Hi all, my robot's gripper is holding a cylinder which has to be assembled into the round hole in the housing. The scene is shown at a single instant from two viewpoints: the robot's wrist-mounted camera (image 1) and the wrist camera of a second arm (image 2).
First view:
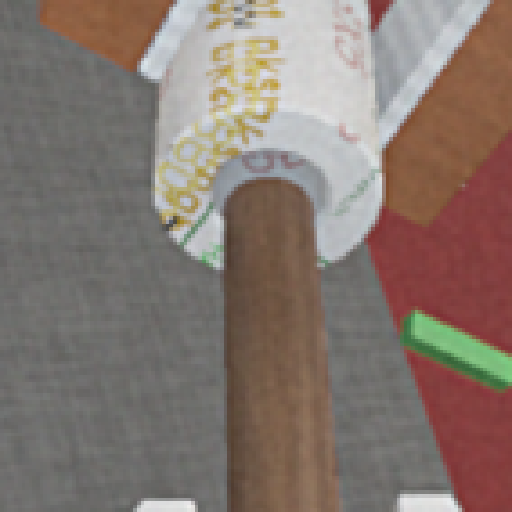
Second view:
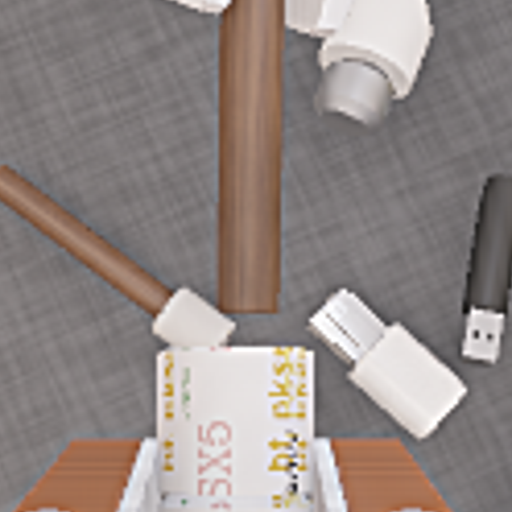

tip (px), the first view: (267,215)
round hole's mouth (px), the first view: (268,199)
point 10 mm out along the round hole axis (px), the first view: (269,285)
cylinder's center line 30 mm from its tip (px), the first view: (283,499)
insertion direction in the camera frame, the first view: [-0.02, -0.86, 0.51]
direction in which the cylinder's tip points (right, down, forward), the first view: [-0.04, -0.82, 0.57]
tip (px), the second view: (247,312)
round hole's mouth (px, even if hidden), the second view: (235,352)
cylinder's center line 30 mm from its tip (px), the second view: (251,63)
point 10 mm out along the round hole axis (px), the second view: (235,272)
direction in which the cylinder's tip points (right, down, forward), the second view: [-0.01, 0.99, 0.11]
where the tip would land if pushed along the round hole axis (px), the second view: (247,351)
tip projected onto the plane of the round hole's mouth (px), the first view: (267,175)
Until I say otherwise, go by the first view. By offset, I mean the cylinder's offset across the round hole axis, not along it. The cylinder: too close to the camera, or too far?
Too close
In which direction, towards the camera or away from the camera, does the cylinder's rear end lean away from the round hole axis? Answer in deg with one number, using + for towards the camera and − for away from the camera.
4
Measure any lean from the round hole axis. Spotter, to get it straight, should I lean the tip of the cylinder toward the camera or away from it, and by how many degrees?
Toward the camera, 4°
